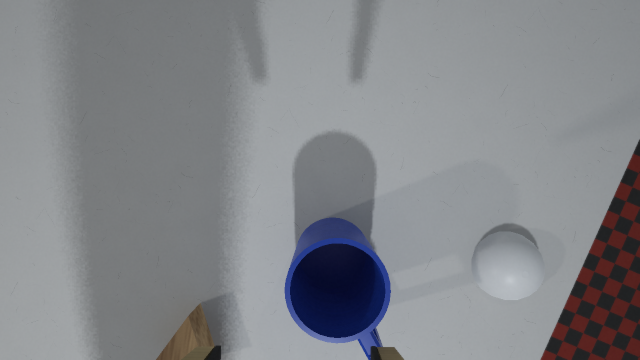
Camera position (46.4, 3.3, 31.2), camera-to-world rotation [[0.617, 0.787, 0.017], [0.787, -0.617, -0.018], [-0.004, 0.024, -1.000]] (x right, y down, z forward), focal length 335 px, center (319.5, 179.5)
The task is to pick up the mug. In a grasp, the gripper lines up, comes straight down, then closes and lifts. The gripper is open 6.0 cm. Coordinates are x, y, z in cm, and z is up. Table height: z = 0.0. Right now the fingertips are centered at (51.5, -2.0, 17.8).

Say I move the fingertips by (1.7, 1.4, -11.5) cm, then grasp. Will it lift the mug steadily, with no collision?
No
